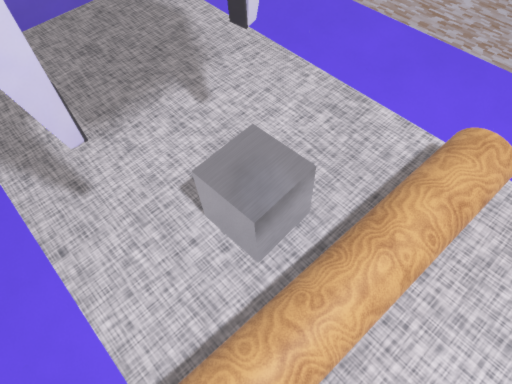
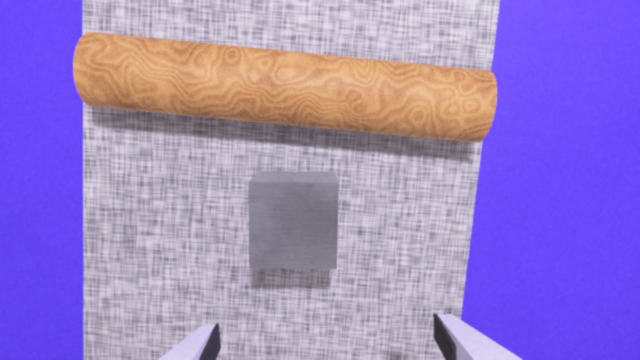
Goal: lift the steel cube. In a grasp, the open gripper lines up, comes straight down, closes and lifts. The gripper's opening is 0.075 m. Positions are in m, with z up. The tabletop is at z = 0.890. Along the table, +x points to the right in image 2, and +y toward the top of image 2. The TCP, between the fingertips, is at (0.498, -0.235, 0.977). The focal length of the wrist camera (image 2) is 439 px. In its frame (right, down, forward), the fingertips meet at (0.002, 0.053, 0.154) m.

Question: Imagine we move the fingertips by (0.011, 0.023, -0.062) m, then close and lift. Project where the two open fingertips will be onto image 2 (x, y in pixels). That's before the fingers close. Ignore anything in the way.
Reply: (268, 229) and (423, 221)

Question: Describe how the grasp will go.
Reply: A finger hits the steel cube on the way in.

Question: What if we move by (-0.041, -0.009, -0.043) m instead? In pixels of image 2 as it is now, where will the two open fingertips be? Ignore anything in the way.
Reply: (149, 308) and (315, 300)

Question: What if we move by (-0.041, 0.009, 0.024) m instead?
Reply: (61, 348) and (316, 336)

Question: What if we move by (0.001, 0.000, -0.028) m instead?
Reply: (237, 302) and (418, 293)

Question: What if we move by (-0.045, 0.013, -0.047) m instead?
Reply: (142, 258) and (307, 250)

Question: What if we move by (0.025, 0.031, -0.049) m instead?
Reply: (296, 217) and (462, 210)
